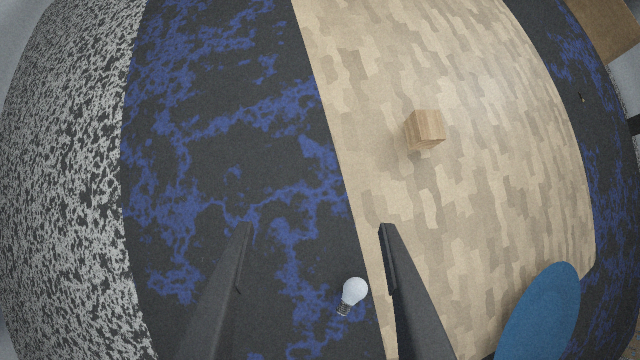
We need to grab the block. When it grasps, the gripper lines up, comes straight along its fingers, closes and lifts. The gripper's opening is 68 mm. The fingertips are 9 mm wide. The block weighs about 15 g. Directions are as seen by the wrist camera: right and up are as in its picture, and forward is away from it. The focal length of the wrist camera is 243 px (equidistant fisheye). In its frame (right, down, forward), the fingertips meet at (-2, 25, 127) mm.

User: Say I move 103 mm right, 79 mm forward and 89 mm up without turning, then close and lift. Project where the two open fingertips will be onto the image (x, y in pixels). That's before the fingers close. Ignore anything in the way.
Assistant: (394, 108) and (457, 115)

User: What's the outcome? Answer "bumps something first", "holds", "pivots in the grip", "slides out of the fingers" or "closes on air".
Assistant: holds

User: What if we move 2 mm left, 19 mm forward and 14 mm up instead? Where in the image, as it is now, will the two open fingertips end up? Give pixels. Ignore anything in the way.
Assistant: (257, 196) and (368, 198)

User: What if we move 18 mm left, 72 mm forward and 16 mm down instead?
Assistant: (256, 227) and (336, 229)

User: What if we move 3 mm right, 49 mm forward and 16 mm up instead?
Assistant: (274, 192) and (367, 193)
